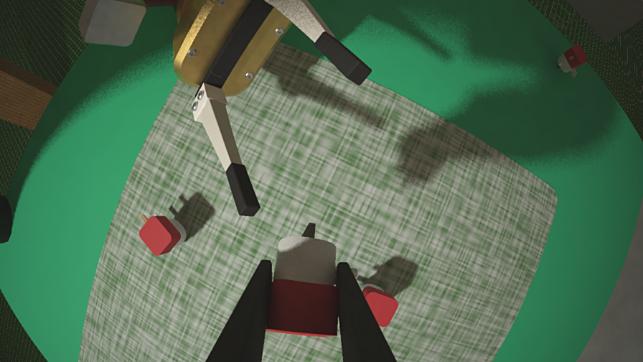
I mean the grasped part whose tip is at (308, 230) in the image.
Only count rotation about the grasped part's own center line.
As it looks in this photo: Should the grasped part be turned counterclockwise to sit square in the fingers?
yes
